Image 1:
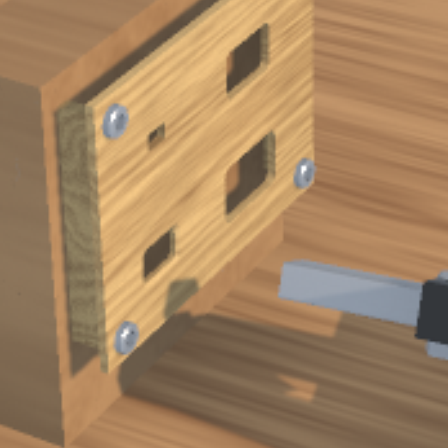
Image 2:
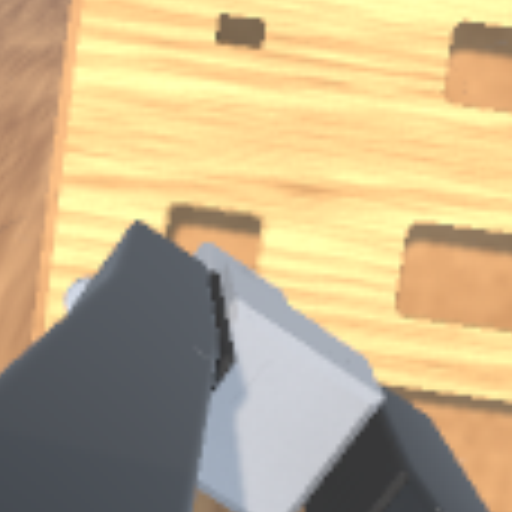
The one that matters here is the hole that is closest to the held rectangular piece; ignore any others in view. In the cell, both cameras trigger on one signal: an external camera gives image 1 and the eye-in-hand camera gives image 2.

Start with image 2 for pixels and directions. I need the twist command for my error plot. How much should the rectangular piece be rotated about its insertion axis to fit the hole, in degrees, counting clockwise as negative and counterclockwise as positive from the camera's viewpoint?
28°

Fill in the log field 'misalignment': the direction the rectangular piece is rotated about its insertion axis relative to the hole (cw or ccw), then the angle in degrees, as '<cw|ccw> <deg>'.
cw 28

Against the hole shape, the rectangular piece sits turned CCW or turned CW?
CW

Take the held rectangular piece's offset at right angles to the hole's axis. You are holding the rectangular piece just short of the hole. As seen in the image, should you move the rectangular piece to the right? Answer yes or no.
No

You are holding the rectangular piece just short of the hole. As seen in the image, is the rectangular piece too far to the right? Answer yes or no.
Yes

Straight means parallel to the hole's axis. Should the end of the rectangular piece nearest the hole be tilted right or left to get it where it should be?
right

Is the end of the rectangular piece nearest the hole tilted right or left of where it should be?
left

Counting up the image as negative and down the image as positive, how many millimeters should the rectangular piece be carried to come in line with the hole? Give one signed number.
+1.1 mm

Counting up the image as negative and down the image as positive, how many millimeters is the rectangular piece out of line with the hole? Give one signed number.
-1.1 mm

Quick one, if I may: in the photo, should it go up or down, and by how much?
Down, 1.1 mm
